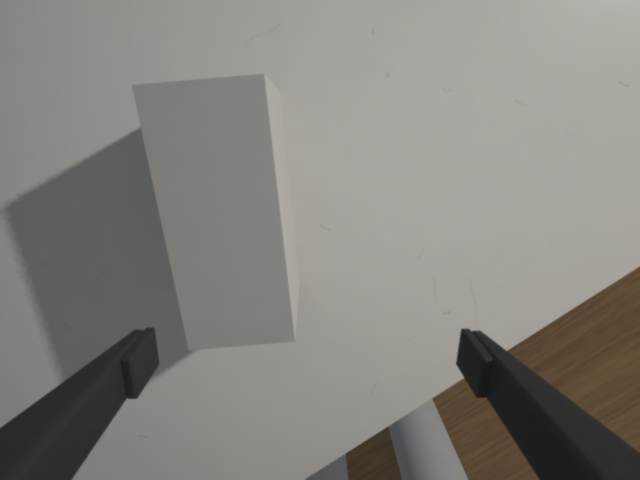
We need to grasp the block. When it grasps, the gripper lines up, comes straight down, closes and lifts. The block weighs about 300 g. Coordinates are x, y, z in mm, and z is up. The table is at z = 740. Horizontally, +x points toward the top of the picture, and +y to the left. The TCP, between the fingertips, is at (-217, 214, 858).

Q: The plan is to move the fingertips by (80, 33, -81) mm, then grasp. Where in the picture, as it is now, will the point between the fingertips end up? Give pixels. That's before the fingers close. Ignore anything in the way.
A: (230, 72)

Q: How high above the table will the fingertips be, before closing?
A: 38 mm

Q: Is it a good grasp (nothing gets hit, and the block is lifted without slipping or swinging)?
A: No.

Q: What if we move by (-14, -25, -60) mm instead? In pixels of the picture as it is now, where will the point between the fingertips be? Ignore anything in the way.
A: (366, 297)

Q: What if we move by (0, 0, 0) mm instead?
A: (309, 345)

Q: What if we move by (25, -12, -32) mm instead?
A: (344, 228)
